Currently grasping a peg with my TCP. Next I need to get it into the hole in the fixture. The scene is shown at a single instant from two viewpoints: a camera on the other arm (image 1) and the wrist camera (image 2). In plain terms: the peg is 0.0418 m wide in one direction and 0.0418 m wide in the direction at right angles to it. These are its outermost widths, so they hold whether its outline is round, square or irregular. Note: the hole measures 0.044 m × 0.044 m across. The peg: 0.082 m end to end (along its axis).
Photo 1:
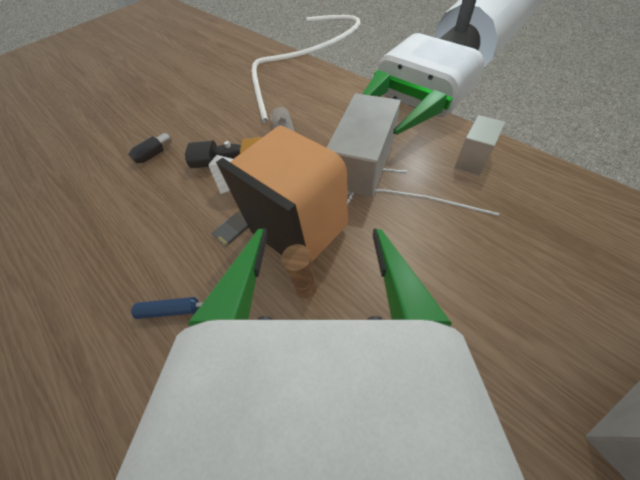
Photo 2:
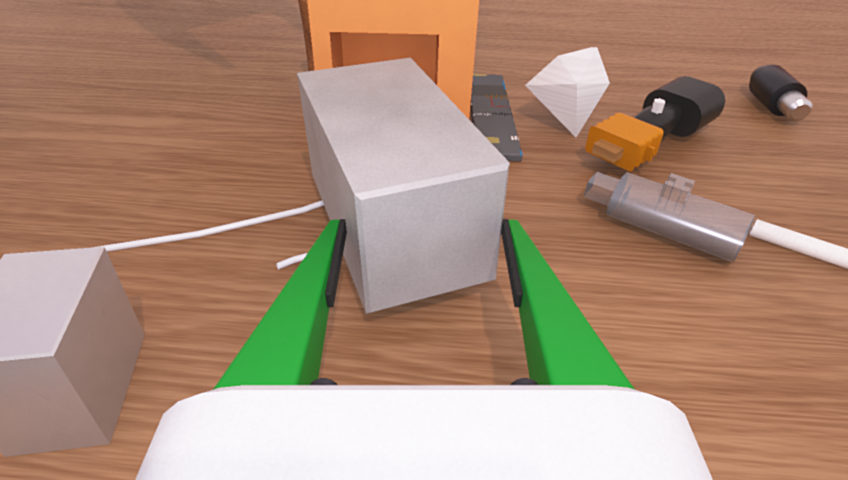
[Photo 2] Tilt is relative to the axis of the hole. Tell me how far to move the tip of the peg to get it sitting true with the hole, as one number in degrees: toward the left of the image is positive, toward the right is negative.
-19.8°

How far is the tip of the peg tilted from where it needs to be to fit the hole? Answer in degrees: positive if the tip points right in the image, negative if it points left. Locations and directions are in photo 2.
-19.8°

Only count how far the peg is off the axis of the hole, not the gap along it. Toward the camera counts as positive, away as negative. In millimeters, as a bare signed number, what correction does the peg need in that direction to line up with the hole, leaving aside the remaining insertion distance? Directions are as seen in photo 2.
2

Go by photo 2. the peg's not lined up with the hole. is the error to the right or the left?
to the left

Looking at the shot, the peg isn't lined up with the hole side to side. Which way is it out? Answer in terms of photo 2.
Left

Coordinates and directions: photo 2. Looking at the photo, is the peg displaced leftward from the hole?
Yes
